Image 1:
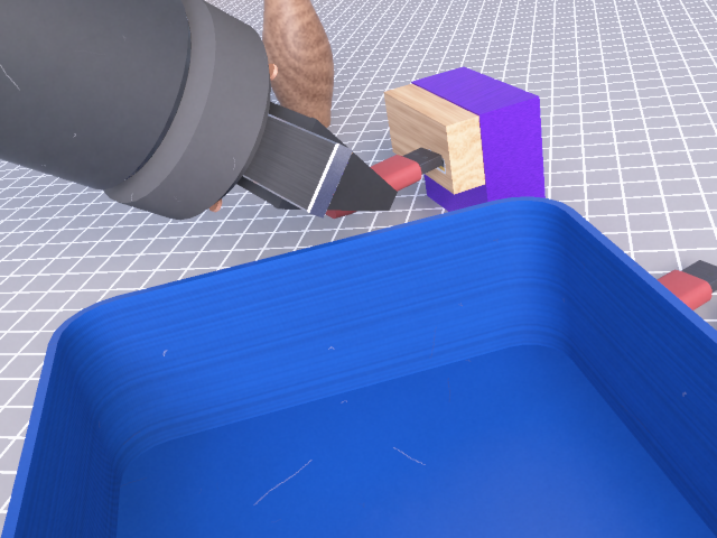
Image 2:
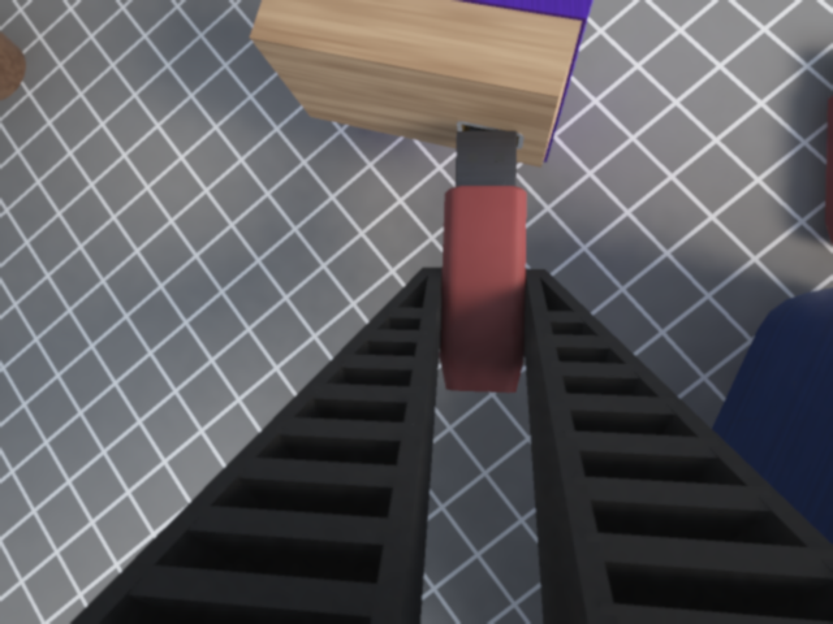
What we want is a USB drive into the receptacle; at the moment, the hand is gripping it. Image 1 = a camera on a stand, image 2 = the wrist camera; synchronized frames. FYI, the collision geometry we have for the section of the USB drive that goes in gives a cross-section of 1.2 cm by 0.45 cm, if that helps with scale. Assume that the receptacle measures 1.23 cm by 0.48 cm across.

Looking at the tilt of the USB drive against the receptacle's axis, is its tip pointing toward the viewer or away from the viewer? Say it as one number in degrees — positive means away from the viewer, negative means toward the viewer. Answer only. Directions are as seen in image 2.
2
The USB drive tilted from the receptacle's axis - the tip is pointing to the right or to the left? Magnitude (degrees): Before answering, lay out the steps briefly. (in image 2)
Tip at (486, 135)
50 mm back along its center line: (480, 382)
If it were straight, that would be at (415, 371)
The difference has a component of 65.3 px to the right
At about 5.1 px/mm, that's 65.3 / 5.1 = 12.8 mm
Its rear end leans asin(12.8 / 50) = 15° that way, so its tip points to the left
Final answer: left, 15°
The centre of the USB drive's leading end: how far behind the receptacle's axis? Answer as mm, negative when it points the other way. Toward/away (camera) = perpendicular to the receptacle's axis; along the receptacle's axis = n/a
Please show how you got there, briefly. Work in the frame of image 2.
Image 2: tip at (486, 135), receptacle at (490, 135)
Image 1: tip at (432, 155), receptacle at (437, 161)
Let g be the gap along the axis, d the offset away from image 2's camera, and s the offset to the right in image 2
s ≈ -0.7 mm
In image 2 it looks 0.3 mm out along the axis: 0.9 g + 0.44 d = 0.3
In image 1 it looks -2.7 mm across the axis (down is positive): 0.84 d + 0.54 s = -2.7
Solving: g = 1.7 mm, d = -2.8 mm
Final answer: -2.8
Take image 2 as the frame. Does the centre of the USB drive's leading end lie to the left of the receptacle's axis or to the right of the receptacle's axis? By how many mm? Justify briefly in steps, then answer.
Tip at (486, 135), receptacle at (490, 135)
Gap along the axis ≈ 1.6 mm
Pushed straight in, it lands at (488, 128)
Its miss has a component of 3.5 px to the left
Scale that way ≈ 4.82 px/mm
Offset = 3.5 / 4.82 = 0.7 mm
Final answer: left, 0.7 mm
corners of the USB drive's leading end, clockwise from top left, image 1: (421, 146), (442, 154), (443, 165), (422, 157)
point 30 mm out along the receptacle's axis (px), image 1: (366, 183)
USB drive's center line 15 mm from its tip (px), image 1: (402, 169)
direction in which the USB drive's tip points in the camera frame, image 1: [0.79, -0.42, 0.45]
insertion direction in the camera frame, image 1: [0.92, -0.32, 0.25]
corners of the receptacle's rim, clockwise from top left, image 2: (461, 123), (519, 135), (518, 146), (462, 135)
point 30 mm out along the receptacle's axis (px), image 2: (449, 270)
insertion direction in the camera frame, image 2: [0.29, -0.96, 0.05]
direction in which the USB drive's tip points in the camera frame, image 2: [0.03, -1.00, 0.08]
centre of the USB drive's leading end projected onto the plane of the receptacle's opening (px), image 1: (435, 154)
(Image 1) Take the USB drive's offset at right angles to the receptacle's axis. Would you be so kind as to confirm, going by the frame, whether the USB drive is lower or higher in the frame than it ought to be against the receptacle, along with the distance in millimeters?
Higher, 2.7 mm
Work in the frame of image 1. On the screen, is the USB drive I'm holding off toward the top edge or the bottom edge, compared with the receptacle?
top
